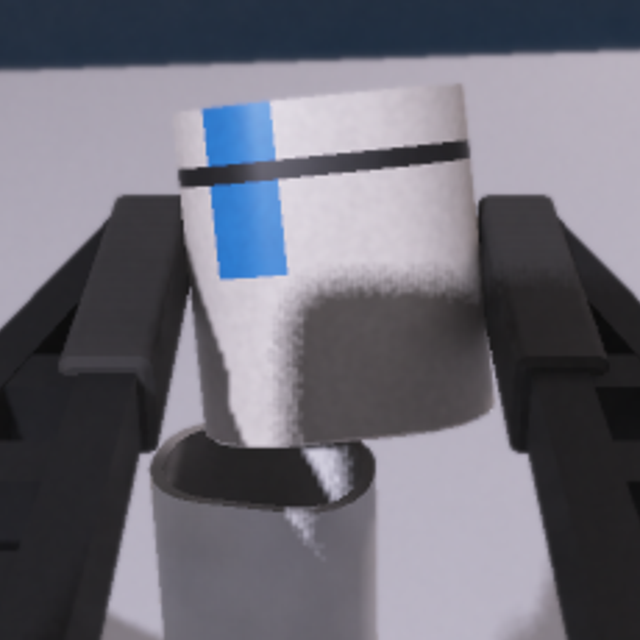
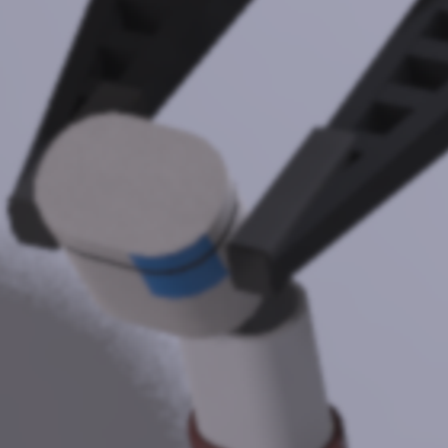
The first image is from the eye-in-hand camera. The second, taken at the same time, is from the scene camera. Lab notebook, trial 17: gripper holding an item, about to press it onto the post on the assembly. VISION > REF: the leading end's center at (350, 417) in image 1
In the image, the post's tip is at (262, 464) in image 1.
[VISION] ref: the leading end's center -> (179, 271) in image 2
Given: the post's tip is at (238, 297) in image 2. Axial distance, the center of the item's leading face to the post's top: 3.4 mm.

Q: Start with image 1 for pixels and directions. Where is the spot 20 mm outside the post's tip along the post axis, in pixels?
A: (251, 219)
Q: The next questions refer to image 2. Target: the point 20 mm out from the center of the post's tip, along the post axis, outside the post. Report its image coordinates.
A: (213, 175)
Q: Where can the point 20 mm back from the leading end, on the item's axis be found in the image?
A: (139, 198)
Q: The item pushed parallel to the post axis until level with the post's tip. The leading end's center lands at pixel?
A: (184, 291)
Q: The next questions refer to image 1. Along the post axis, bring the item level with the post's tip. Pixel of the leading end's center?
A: (350, 455)
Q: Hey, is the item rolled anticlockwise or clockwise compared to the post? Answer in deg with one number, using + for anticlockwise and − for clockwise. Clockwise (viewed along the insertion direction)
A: +12
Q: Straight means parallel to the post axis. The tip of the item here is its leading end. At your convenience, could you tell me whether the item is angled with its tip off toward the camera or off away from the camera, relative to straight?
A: Toward
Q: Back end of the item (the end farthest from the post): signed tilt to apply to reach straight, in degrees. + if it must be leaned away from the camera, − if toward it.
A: -20°
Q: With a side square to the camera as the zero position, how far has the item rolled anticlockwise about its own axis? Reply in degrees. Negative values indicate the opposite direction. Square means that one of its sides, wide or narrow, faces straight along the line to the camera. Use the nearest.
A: -2
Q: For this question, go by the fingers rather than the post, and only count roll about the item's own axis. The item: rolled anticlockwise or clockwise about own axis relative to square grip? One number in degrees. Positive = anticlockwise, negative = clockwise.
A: -1
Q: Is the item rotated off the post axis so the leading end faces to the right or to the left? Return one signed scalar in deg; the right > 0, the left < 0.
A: +4
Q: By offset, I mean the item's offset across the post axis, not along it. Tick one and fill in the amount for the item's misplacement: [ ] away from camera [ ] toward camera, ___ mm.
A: Away from camera, 0.7 mm
